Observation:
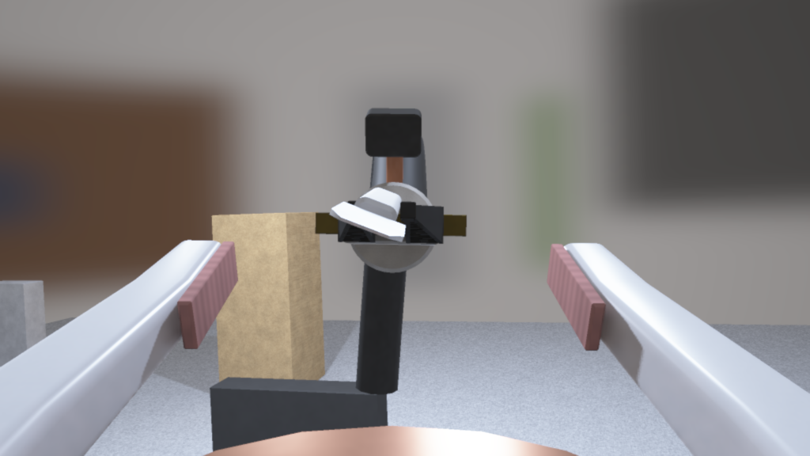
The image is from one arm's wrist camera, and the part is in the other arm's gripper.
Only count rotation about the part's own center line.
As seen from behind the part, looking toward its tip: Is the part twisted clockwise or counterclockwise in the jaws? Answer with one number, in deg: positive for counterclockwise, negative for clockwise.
20
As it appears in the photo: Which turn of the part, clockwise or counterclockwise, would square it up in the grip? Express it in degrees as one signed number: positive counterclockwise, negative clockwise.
20
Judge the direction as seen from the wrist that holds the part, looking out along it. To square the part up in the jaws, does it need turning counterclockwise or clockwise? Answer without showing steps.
clockwise
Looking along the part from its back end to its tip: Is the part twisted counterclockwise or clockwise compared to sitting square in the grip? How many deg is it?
counterclockwise, 20 degrees
